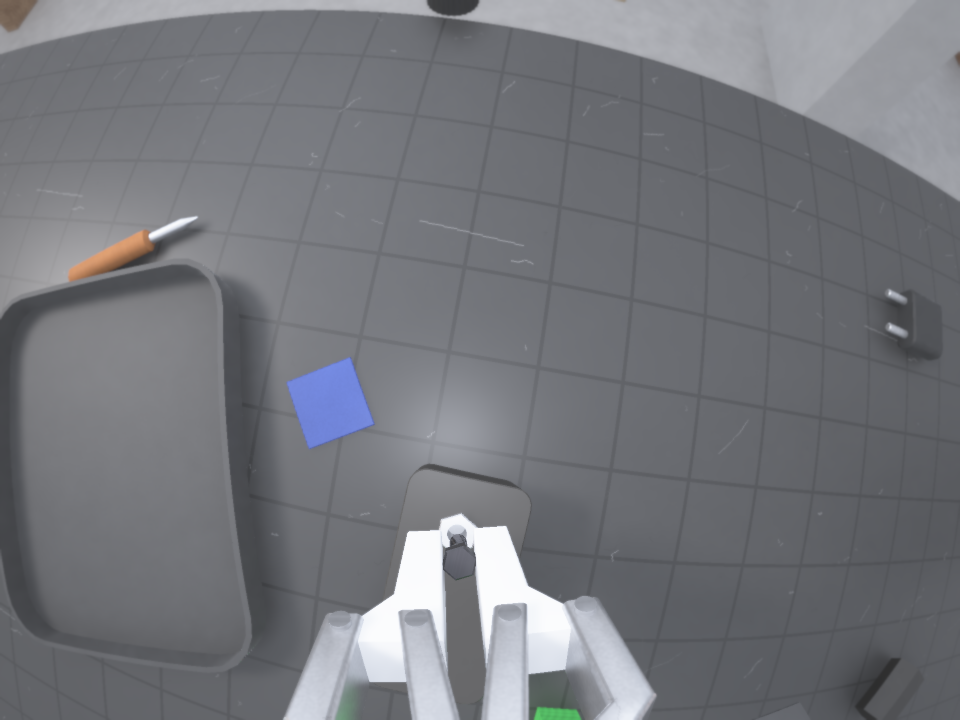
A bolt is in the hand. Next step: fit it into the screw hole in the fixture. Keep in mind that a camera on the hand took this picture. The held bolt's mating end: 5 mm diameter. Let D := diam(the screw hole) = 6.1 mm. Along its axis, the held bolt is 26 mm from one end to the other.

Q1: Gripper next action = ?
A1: It's lined up and straight, so push it straight in.

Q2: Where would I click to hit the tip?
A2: (458, 541)

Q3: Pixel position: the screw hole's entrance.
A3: (457, 534)

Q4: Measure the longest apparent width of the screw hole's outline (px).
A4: 20 px

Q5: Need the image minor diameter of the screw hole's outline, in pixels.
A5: 19 px

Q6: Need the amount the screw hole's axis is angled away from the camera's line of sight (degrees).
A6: 10.8°

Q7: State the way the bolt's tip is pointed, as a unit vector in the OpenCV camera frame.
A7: [-0.05, 0.15, 0.99]

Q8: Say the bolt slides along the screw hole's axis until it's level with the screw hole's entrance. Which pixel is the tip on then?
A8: (457, 535)

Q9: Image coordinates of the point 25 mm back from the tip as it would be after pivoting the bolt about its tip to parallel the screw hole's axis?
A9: (459, 562)
